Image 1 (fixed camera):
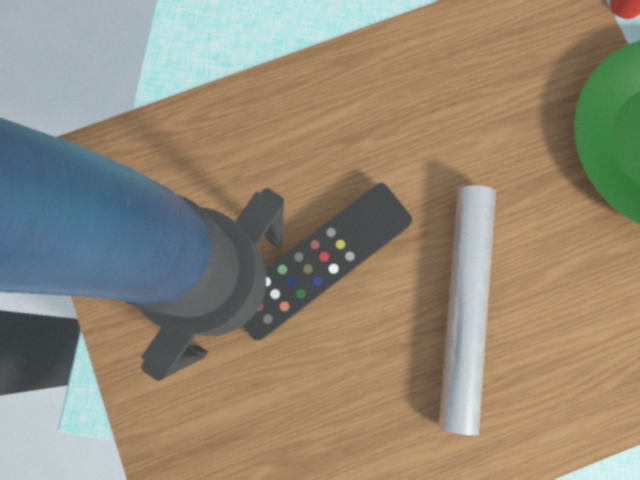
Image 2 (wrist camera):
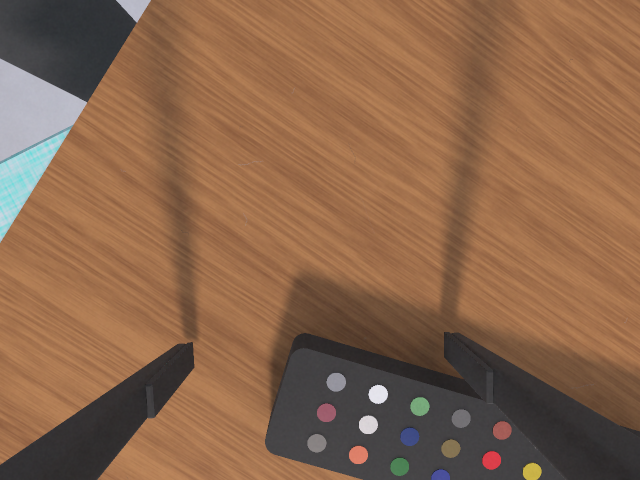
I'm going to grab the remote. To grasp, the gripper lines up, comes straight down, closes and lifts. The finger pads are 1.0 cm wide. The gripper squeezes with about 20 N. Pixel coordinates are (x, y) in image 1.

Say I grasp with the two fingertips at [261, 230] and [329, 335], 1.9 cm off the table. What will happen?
The fingers miss it, and close on air.
